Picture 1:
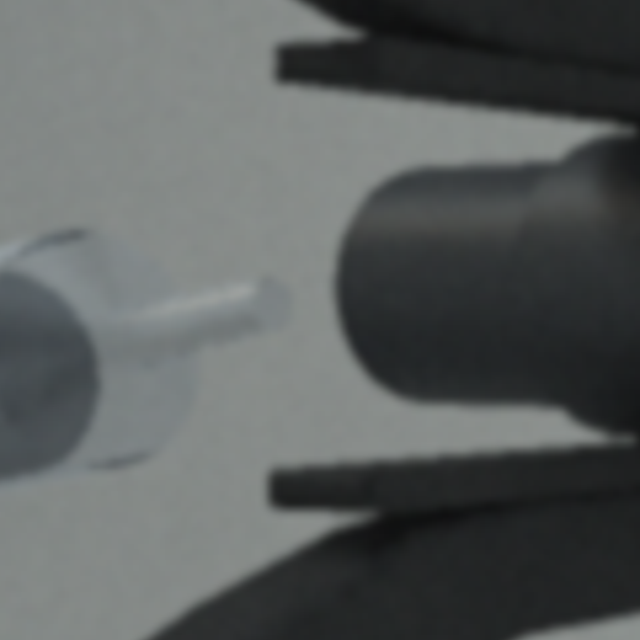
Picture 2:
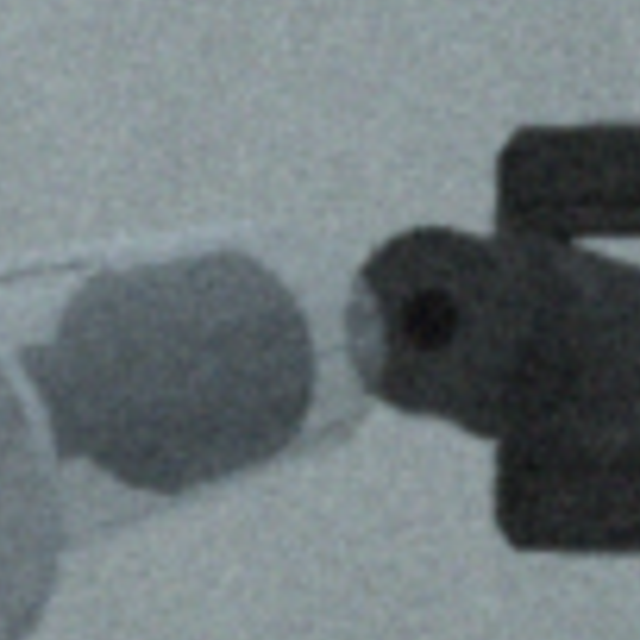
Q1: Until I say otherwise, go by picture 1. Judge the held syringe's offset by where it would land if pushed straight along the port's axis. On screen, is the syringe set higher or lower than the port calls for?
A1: lower

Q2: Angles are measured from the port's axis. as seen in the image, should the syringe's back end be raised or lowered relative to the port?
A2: it should be raised.

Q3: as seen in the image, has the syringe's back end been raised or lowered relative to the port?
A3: it's been lowered.

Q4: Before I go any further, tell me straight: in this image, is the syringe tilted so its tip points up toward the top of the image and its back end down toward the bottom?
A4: Yes

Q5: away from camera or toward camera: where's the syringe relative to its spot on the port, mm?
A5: toward camera, 1.1 mm

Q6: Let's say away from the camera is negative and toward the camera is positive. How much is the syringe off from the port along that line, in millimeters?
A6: +1.1 mm

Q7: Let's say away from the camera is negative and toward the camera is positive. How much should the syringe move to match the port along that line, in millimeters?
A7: -1.1 mm

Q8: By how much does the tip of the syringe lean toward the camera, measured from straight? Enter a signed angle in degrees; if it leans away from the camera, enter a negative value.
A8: -4.5°
